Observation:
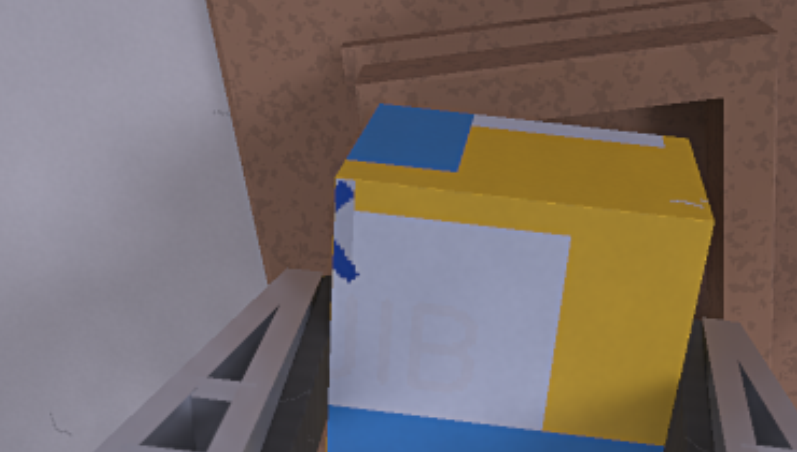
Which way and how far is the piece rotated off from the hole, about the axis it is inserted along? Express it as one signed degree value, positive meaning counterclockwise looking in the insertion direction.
-12.0°
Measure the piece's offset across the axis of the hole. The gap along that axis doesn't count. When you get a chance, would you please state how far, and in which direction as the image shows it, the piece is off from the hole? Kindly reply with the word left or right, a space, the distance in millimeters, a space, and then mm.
left 6.5 mm
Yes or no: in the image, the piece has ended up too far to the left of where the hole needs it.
Yes
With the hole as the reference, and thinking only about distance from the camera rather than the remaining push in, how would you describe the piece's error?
Closer to the camera than the target
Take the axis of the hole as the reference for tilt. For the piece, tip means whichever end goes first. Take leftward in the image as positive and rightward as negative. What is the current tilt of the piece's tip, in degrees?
-5.3°
